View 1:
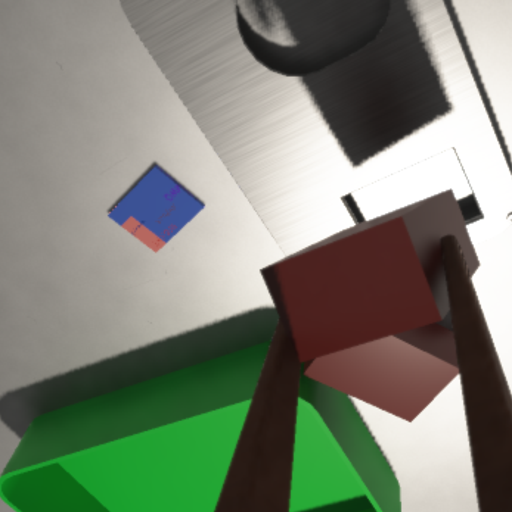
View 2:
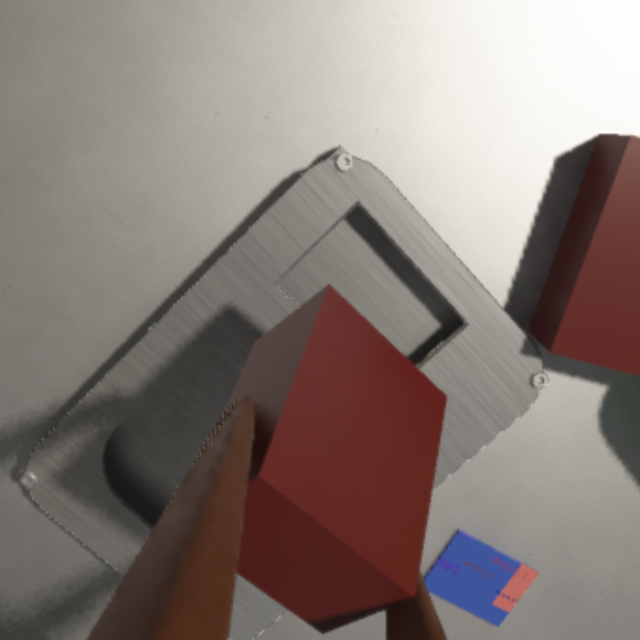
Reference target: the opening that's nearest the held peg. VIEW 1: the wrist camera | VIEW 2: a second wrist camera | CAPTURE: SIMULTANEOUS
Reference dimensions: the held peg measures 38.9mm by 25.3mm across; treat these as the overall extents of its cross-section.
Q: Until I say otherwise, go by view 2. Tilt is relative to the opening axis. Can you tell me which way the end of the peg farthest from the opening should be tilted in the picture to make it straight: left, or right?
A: Right
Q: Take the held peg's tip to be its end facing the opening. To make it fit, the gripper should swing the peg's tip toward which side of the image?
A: Left
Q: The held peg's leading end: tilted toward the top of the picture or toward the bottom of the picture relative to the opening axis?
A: up
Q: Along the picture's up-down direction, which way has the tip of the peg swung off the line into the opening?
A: Upward
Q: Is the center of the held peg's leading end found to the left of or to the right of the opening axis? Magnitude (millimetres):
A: 6.8 mm left
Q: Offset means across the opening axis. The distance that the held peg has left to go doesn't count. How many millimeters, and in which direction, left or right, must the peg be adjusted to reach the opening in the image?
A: 6.8 mm, right
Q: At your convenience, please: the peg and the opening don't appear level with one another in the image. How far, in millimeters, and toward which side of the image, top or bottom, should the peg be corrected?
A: Toward the top, 6.3 mm
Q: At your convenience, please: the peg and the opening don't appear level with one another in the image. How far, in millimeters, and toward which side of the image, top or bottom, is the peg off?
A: Toward the bottom, 6.3 mm
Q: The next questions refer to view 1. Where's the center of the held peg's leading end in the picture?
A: x=409, y=246
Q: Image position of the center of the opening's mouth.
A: x=413, y=207
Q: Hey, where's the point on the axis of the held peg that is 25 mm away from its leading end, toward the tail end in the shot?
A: x=386, y=264
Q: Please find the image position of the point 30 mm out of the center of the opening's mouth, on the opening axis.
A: x=418, y=249
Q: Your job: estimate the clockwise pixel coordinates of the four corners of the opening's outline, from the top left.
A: x=342, y=198, x=452, y=149, x=482, y=217, x=378, y=259
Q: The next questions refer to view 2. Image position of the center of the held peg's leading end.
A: x=351, y=368
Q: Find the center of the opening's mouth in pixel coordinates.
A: x=371, y=305
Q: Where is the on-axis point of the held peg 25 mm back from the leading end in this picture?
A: x=329, y=443
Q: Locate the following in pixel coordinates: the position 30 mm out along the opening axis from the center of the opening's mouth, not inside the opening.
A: x=378, y=330
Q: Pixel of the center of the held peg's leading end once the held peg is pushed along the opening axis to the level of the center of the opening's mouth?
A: x=346, y=327
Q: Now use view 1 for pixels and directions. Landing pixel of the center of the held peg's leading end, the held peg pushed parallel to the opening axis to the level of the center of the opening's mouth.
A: x=403, y=187
